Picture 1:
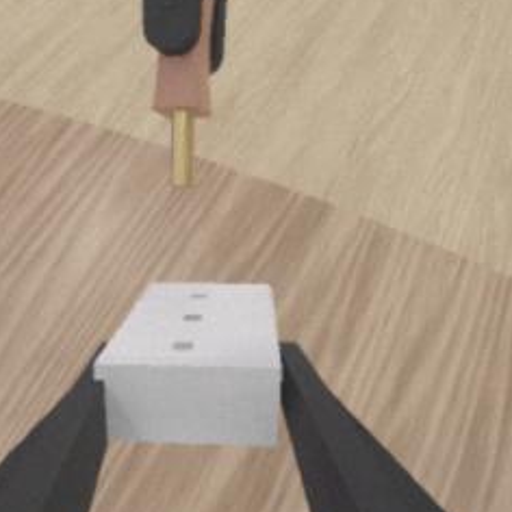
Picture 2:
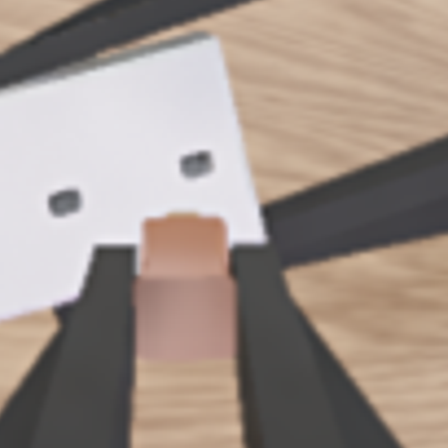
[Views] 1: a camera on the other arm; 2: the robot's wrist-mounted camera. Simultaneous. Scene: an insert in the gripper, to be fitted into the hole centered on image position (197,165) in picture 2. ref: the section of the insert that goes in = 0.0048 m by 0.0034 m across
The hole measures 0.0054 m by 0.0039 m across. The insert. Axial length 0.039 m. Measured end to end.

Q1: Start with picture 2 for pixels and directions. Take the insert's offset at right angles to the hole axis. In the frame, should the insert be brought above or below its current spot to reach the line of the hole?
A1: Above
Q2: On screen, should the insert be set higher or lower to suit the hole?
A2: higher
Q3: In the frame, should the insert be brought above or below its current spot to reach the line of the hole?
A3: Above
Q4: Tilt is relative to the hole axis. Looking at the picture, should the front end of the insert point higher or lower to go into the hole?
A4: lower
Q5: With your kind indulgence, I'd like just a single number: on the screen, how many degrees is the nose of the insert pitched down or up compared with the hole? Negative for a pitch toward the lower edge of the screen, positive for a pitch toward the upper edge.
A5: +2.2°
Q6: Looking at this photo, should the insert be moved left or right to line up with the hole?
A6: It should be moved right.
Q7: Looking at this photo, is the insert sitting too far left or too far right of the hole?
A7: It's sitting too far left.
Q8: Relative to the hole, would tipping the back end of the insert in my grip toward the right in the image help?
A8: Yes
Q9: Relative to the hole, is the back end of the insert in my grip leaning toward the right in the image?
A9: No
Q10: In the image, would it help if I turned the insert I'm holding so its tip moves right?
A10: No
